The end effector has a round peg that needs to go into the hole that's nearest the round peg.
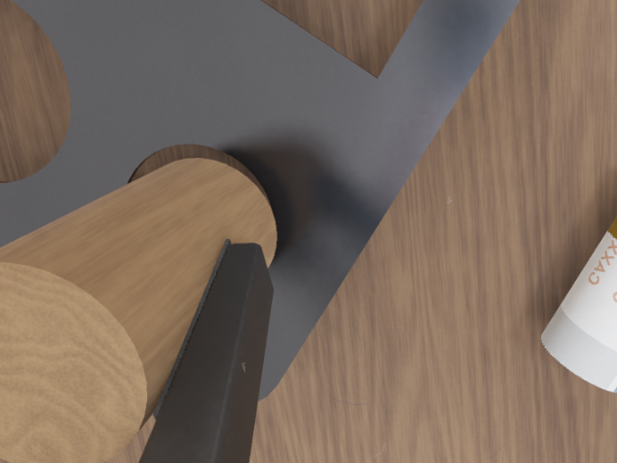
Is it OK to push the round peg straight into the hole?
Not yet. Swing the round peg's tail end 3° toward the top of the picture, pivoting on its tip. Shift the round peg 5 mm to the left. Then push it straight in.
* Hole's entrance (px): (198,222)
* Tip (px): (206,229)
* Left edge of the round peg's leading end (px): (136,228)
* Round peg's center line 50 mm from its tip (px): (90,324)
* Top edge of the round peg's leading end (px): (196,158)
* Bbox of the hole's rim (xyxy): [122, 144, 273, 294]
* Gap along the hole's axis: 8 mm
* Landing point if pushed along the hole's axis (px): (218,221)
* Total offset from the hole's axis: 5 mm
